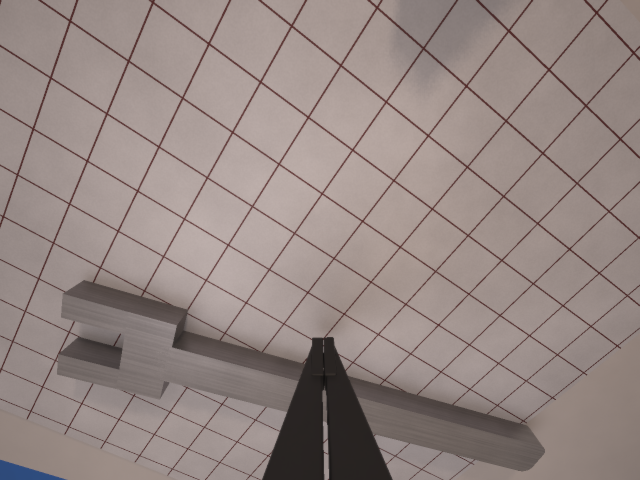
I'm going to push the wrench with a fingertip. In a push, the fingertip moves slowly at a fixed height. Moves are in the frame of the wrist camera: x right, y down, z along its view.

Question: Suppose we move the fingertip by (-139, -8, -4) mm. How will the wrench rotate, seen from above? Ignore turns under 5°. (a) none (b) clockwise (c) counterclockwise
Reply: c

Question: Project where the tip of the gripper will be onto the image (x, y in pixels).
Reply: (56, 332)

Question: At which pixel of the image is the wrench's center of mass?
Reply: (302, 389)
